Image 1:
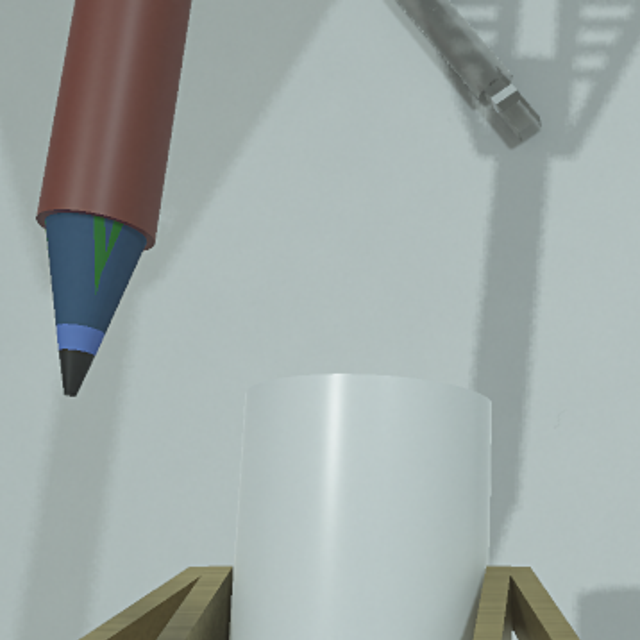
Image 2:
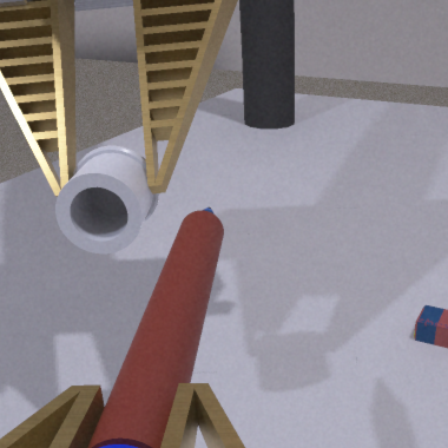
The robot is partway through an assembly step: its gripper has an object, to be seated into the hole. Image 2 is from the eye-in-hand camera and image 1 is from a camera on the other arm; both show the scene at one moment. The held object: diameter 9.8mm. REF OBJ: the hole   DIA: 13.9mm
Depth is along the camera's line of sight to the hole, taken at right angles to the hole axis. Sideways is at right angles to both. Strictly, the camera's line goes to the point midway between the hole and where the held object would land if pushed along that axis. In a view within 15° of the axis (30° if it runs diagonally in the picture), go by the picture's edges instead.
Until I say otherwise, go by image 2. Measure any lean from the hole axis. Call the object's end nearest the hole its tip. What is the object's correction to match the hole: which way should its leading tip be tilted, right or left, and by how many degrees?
Left, 2.5 degrees
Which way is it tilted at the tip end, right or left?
right
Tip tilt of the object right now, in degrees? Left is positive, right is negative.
-2.5°
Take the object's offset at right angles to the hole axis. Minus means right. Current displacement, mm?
-23.8 mm
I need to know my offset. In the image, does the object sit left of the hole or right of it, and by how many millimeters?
Right of it, 23.8 mm
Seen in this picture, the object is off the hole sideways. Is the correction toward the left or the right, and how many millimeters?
Toward the left, 23.8 mm
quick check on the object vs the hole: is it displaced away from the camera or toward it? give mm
toward the camera, 12.8 mm
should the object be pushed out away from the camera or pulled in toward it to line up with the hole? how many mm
pushed out away from the camera, 12.8 mm
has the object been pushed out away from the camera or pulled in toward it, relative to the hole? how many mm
pulled in toward the camera, 12.8 mm
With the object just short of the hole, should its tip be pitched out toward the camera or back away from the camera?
Back away from the camera
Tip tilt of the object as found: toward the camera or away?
As found, the tip is tilted 2.1° toward the camera.
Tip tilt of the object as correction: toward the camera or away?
As correction, the tip should be tilted 2.1° away from the camera.
